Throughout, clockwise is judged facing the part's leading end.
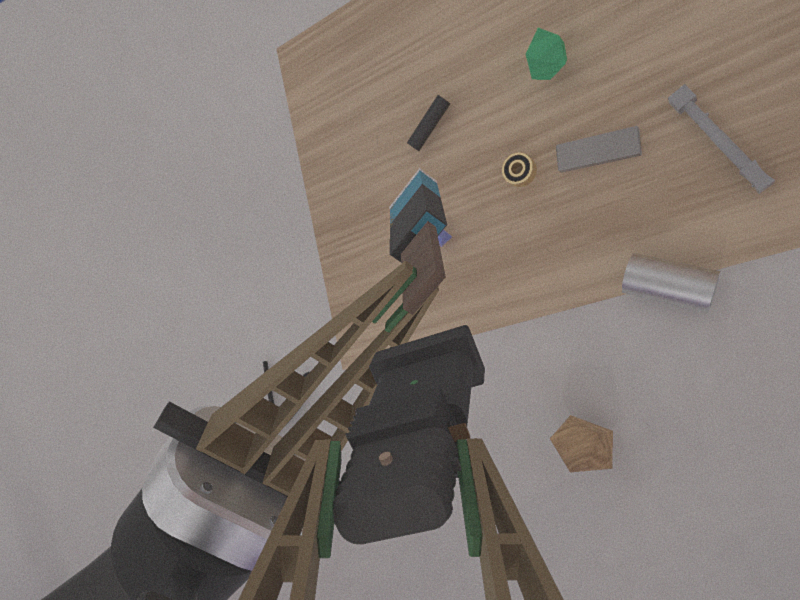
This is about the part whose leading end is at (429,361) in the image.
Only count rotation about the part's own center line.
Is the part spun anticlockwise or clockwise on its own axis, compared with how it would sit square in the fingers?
clockwise

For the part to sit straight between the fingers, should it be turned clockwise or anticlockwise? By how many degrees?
22° anticlockwise
